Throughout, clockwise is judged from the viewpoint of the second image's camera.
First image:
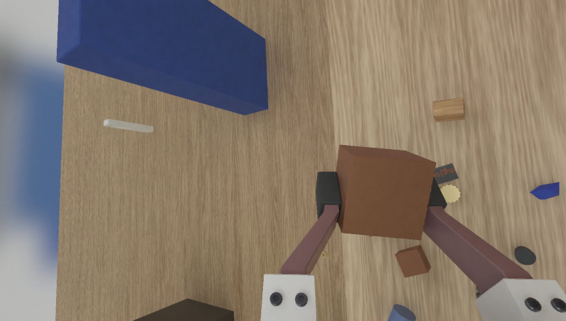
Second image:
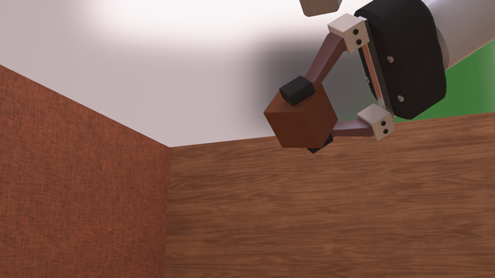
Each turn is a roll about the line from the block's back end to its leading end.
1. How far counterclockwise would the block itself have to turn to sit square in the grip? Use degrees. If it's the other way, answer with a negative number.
-5

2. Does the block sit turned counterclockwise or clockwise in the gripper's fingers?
counterclockwise

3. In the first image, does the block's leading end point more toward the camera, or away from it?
away
